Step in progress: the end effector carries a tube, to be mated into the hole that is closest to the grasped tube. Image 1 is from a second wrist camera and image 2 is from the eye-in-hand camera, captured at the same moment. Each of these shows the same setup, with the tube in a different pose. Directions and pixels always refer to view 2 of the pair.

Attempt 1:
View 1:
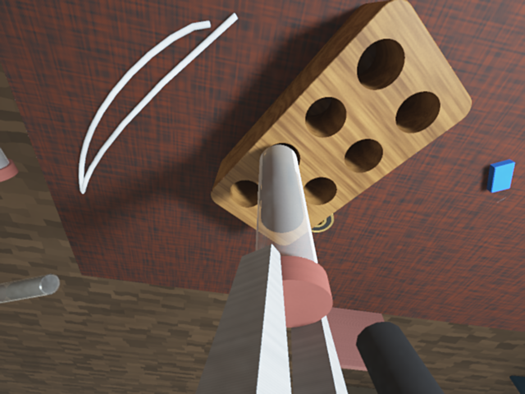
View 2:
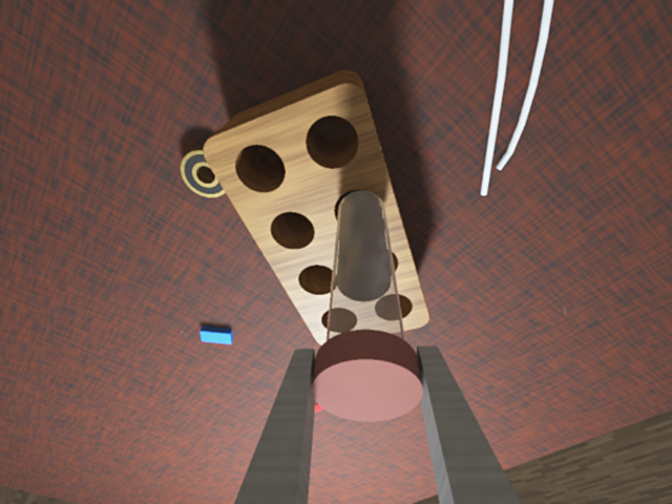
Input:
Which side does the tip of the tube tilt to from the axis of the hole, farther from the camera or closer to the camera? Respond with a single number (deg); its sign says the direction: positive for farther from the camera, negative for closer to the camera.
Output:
0
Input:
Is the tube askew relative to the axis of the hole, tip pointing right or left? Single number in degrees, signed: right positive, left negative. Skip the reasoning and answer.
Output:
1

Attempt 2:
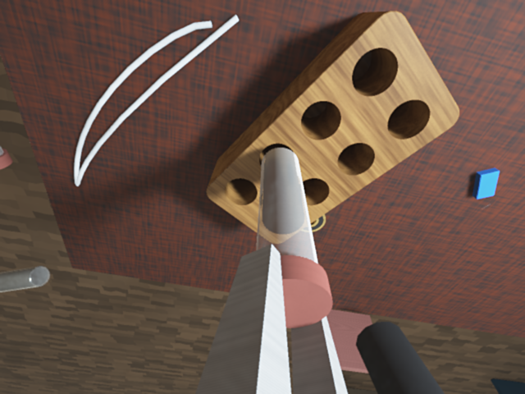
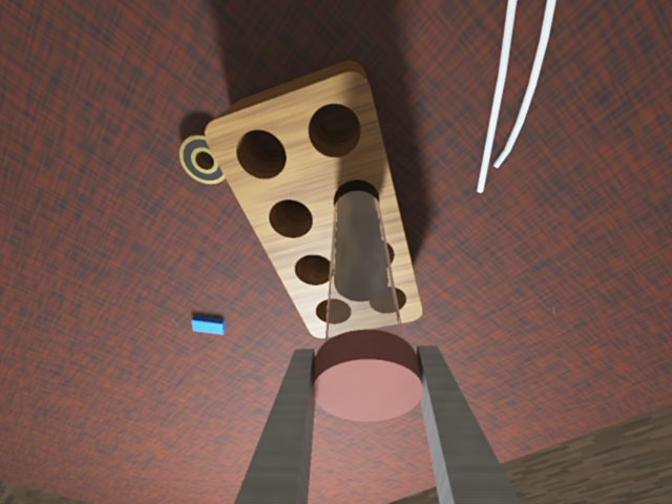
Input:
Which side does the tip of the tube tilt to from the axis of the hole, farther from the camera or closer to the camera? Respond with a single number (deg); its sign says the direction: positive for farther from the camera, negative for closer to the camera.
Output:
0
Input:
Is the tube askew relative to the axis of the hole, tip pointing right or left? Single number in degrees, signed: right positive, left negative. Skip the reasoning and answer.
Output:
0

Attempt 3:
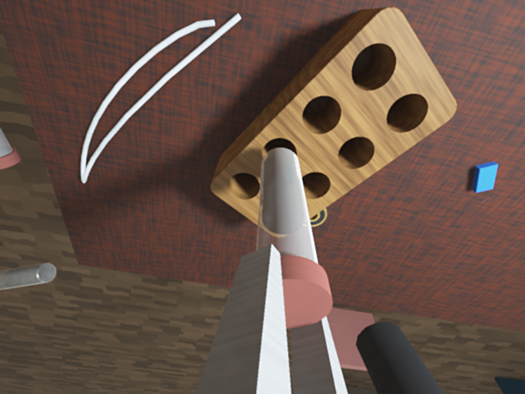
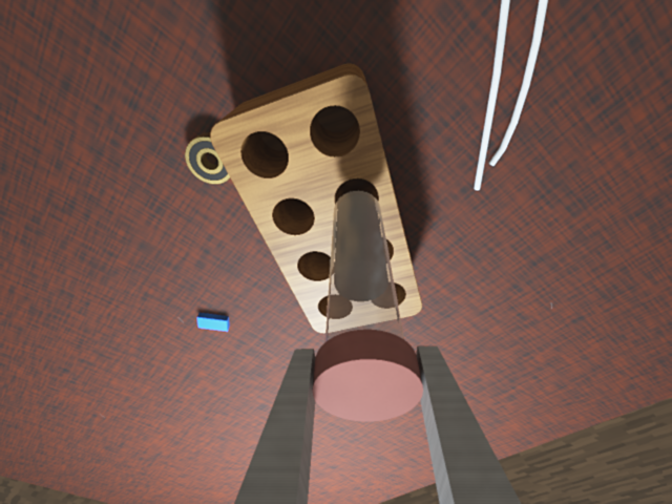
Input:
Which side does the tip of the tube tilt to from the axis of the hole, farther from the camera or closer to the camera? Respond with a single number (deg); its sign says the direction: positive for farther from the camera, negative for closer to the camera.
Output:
0
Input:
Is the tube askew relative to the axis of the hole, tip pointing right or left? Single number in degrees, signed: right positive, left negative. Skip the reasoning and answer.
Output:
0
